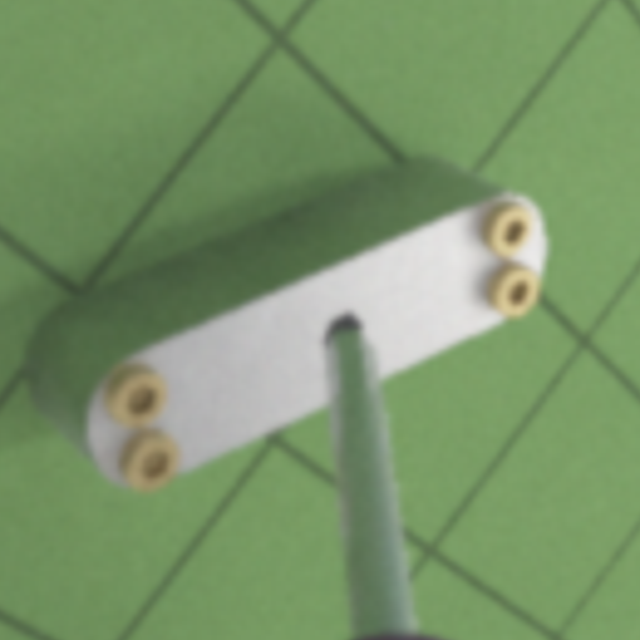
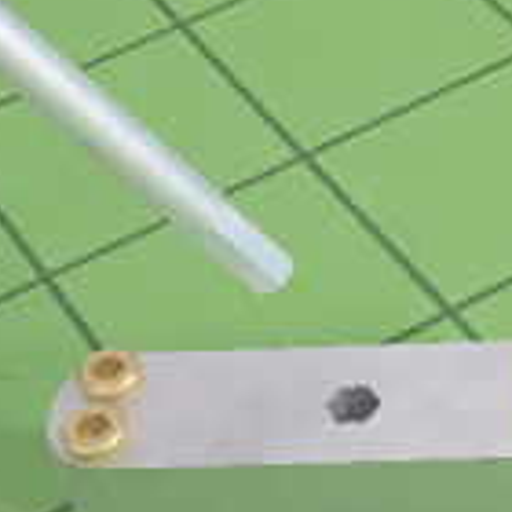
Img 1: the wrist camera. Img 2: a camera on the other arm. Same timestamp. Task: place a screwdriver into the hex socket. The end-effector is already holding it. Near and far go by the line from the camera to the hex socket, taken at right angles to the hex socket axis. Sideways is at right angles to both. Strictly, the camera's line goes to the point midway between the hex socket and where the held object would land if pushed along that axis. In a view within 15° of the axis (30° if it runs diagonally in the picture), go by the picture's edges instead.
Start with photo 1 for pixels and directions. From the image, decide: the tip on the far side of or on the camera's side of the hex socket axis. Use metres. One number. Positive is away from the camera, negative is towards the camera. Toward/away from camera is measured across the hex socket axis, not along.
-0.0089
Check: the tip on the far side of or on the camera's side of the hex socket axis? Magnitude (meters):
Camera's side, 0.0089 m
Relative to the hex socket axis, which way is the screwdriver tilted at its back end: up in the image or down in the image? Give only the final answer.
Down
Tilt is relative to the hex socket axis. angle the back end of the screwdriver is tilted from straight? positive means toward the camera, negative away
+19.5°
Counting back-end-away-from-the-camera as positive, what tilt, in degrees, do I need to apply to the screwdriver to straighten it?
19.5 degrees
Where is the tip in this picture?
(349, 348)
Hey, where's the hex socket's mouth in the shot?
(343, 334)
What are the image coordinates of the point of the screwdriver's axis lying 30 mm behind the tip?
(373, 549)
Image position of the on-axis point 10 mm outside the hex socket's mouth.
(399, 371)
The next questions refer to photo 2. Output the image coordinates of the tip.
(276, 277)
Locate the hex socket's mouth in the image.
(353, 404)
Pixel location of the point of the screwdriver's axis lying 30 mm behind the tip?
(50, 83)
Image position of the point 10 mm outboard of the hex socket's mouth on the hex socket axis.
(337, 331)
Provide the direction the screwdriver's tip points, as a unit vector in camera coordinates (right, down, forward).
[0.60, 0.57, 0.56]
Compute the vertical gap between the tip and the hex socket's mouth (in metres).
0.0115 m
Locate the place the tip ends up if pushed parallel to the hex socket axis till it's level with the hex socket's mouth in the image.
(296, 360)
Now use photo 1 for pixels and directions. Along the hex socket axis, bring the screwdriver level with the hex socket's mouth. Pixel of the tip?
(285, 305)
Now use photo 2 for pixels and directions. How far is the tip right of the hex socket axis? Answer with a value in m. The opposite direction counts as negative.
-0.0044
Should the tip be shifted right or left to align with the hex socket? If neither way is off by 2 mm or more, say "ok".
Right
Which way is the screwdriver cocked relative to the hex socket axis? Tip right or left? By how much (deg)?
Right, 30.8°
